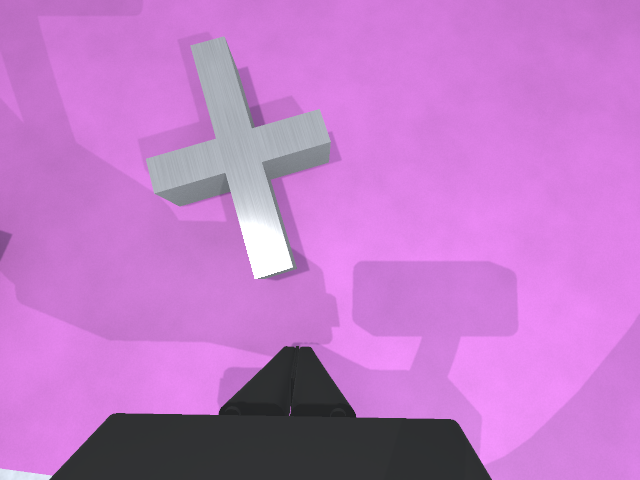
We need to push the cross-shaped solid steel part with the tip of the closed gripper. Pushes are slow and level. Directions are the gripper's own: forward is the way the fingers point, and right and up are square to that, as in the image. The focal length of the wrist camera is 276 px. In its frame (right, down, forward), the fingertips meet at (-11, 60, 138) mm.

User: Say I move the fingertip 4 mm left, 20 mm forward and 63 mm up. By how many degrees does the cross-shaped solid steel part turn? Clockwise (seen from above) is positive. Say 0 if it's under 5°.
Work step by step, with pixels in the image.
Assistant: The push goes from (297, 359) to (293, 229).
In the image, it goes mostly up.
The center of mass is at (245, 160).
The push's line passes right of the center of mass.
Pushing up, right of the center of mass, turns it counterclockwise.
Answer: -8
